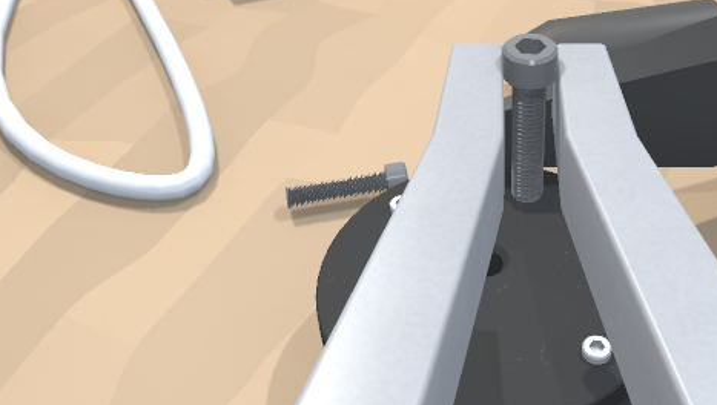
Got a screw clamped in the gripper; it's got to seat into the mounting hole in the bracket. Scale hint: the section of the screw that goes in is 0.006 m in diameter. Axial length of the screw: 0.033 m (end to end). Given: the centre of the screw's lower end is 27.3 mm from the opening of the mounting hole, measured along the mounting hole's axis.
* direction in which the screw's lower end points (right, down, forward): [0.00, 0.83, 0.56]
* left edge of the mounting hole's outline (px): [469, 259]
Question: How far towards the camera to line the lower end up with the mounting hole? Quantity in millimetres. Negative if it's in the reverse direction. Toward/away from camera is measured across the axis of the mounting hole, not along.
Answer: -9.1
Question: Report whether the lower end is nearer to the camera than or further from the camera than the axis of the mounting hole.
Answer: nearer
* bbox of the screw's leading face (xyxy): [511, 182, 542, 203]
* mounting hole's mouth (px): [486, 259]
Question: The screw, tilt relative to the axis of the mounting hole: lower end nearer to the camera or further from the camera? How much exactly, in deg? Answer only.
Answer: 1° further
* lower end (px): [526, 192]
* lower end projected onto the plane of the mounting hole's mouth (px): [524, 293]
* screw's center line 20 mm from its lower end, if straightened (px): [529, 105]
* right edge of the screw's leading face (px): [542, 192]
